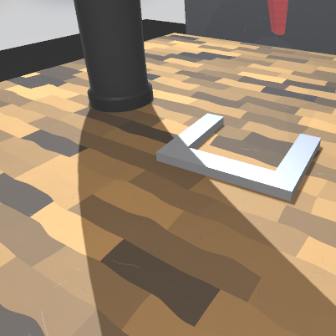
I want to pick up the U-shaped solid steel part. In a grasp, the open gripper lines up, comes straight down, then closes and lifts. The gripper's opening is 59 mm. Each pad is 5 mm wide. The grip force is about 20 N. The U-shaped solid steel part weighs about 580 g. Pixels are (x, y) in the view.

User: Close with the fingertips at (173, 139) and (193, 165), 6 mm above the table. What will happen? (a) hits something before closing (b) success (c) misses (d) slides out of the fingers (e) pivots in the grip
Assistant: a
